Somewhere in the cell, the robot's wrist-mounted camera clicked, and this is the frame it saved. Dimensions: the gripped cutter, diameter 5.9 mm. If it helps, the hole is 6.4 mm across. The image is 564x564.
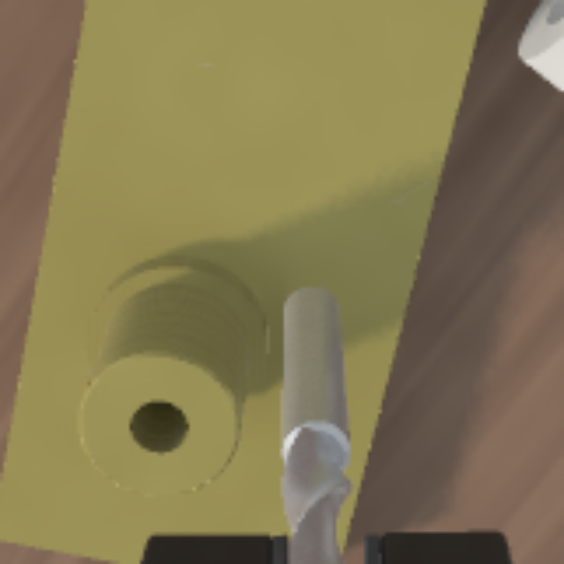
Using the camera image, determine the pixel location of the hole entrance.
(159, 427)
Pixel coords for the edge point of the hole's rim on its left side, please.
(130, 423)
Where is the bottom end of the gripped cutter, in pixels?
(311, 310)
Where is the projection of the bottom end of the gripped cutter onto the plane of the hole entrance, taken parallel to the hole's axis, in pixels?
(311, 305)
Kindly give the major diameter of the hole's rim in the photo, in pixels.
58 px
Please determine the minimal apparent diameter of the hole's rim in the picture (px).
51 px
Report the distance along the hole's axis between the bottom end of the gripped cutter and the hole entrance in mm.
1 mm
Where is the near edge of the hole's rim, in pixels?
(162, 401)
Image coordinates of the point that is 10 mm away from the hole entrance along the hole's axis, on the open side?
(148, 473)
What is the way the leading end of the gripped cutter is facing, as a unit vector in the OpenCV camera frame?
[-0.05, -0.29, 0.96]
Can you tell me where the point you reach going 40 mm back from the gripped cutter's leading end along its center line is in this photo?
(318, 498)
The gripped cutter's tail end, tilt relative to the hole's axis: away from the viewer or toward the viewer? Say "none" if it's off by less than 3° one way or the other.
none
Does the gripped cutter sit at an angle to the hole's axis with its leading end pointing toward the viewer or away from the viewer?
Away
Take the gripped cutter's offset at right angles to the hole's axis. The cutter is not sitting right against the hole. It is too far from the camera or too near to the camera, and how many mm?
Too near to the camera, by 17 mm.
